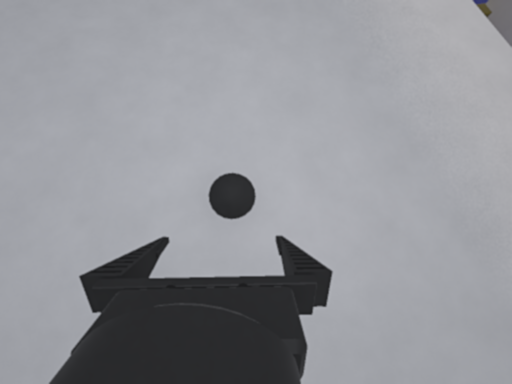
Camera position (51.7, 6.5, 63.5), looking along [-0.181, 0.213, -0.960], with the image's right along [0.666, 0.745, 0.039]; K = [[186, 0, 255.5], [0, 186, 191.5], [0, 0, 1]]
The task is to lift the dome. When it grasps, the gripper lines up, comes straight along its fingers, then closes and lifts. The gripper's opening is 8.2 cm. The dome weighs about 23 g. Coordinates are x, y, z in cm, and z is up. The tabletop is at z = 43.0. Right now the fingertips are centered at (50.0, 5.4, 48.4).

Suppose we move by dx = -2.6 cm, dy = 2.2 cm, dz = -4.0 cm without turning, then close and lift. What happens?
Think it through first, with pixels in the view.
Open fingertips: (189, 206) and (268, 206)
Their height above the table: 1.5 cm
Way in: clear.
The fingers overlap it by 0.6 cm from their tips.
They meet a corner or a slope.
That's too steep for friction to hold.
Answer: It slips out of the fingers as they lift.
